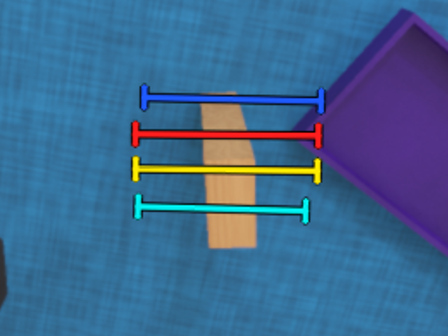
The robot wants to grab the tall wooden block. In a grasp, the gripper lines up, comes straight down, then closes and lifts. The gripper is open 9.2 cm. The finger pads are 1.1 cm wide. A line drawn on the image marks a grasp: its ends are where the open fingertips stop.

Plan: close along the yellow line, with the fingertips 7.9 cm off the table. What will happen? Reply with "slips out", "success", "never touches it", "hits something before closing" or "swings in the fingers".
success
